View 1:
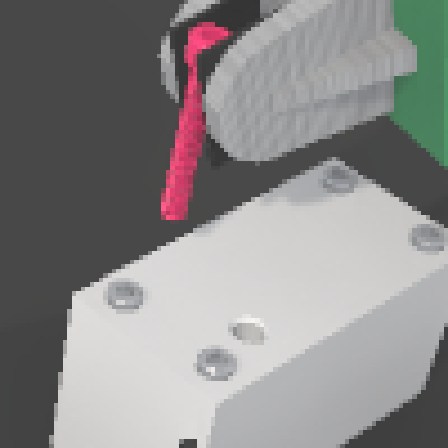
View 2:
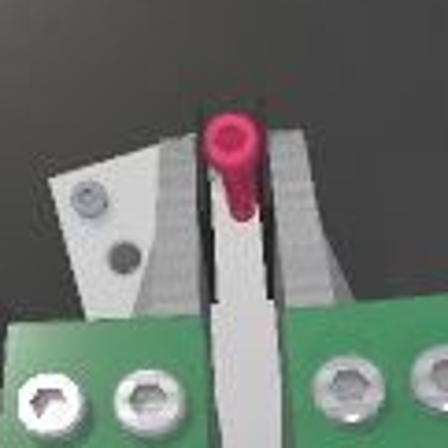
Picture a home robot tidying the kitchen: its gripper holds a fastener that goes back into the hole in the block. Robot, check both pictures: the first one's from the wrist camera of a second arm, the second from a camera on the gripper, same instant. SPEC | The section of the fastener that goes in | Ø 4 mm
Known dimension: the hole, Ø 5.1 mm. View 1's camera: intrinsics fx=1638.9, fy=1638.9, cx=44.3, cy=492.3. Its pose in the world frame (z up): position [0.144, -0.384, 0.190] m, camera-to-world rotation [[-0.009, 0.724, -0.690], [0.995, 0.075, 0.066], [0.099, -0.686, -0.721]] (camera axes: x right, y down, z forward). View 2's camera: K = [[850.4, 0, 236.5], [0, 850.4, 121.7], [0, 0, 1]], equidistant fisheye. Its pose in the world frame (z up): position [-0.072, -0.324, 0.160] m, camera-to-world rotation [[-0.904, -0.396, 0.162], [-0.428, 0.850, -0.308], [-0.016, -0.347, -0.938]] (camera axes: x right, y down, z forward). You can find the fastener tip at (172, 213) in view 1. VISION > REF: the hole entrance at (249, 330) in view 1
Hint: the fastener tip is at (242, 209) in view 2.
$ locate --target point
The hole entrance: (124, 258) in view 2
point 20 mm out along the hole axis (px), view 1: (276, 223)
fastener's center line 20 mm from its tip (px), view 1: (197, 102)
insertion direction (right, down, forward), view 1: [-0.10, 0.69, 0.72]
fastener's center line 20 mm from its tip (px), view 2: (235, 168)
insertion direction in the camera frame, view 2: [0.02, 0.35, 0.94]
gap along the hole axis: 10 mm
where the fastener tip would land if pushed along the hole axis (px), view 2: (243, 225)
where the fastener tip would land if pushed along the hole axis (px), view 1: (163, 263)
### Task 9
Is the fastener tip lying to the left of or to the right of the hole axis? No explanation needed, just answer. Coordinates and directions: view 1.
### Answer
left
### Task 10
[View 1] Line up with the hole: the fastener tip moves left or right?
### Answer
right
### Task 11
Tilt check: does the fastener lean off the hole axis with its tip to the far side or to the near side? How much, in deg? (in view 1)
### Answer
far side, 1 degree
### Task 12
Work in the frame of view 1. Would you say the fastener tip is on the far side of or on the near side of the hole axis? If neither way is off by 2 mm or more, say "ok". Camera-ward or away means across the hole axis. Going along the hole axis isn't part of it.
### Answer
far side
